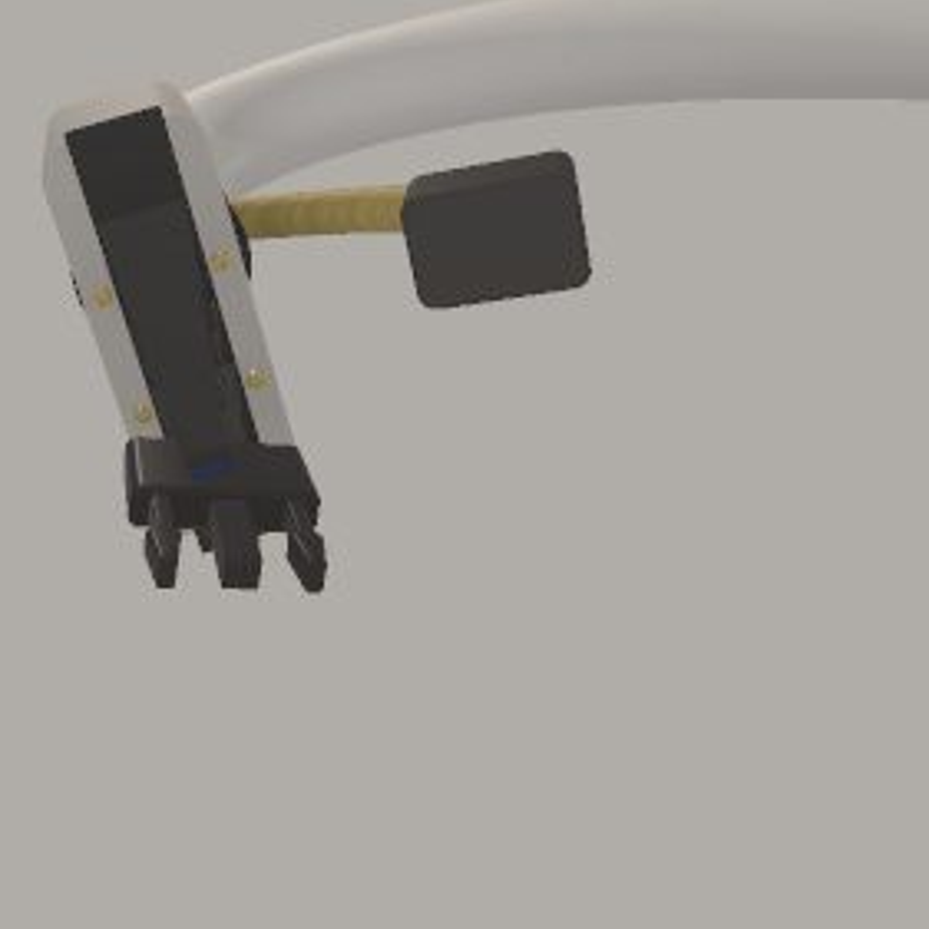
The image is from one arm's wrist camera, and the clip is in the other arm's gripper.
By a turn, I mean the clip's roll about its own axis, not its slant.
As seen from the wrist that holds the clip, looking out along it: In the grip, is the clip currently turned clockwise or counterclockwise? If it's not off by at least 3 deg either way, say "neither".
Counterclockwise
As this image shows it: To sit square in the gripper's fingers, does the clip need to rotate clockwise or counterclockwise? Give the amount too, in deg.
23 deg counterclockwise
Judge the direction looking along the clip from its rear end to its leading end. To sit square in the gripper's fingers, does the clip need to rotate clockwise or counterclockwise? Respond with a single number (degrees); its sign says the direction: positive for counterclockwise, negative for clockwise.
-23
